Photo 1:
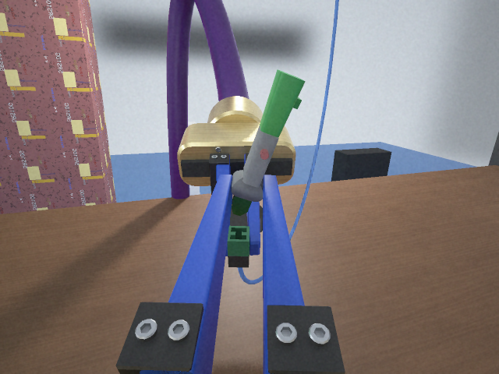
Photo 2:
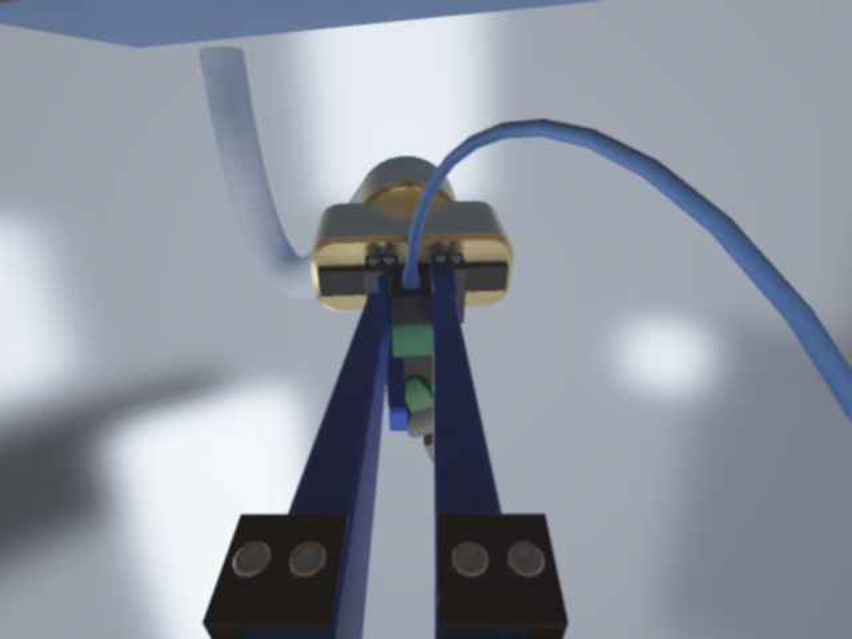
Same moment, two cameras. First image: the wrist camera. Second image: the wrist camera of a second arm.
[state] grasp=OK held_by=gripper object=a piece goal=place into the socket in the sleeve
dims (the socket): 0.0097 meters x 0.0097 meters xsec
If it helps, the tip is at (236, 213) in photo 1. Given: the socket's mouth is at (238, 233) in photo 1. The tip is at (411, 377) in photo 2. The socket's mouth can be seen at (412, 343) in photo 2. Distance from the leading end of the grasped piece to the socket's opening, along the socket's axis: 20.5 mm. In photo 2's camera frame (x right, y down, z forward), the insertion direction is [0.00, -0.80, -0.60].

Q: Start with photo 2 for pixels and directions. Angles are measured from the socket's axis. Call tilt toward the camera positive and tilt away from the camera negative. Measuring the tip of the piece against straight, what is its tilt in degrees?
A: -11°
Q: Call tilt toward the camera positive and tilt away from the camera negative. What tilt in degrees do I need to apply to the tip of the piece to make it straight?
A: +11°
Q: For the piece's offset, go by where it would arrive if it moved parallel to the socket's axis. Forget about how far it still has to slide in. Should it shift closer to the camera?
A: Yes
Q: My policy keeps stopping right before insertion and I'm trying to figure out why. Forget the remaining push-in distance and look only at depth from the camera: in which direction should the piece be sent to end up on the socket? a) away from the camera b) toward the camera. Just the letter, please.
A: b
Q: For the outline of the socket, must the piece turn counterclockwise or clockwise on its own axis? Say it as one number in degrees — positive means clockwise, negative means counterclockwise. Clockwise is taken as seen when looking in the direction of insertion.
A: 0
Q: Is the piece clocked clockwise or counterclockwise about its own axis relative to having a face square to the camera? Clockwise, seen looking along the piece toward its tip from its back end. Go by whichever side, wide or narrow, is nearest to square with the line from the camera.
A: counterclockwise
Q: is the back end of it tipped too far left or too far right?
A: right
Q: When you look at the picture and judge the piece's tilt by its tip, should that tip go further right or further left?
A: The tip should go further right.
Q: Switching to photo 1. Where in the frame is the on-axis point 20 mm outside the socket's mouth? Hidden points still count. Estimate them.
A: (238, 208)
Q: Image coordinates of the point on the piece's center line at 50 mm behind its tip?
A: (269, 128)
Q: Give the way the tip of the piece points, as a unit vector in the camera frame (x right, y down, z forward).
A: [-0.34, 0.86, 0.39]
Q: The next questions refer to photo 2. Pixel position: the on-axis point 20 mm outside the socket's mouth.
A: (413, 385)
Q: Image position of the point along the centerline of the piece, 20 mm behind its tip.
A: (429, 418)
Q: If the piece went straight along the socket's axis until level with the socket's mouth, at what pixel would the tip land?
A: (410, 334)
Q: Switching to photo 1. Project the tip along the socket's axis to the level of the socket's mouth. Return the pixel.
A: (237, 239)
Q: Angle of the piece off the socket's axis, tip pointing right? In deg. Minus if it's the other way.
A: -20
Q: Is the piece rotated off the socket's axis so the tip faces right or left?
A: left
